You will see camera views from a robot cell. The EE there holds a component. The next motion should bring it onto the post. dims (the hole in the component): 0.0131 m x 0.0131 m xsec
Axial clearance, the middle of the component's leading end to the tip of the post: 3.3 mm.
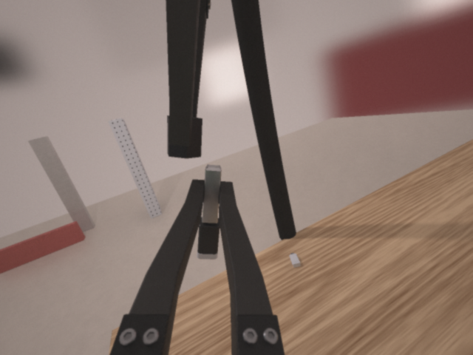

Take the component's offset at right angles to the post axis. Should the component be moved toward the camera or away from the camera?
toward the camera
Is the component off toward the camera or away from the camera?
away from the camera
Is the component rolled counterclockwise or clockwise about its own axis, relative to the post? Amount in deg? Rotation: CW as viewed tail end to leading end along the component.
16° counterclockwise
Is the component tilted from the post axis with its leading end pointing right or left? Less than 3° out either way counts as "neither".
neither
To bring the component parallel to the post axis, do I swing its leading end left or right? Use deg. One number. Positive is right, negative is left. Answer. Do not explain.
-1
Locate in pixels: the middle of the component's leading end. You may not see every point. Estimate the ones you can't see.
(184, 155)
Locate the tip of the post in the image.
(213, 166)
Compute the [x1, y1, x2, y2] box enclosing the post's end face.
[206, 164, 220, 168]
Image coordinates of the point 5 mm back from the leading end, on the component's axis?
(184, 149)
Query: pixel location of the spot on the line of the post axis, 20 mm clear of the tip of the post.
(215, 140)
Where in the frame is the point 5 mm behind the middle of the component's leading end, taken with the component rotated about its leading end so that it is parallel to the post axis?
(184, 149)
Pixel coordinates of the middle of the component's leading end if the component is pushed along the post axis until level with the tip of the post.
(183, 159)
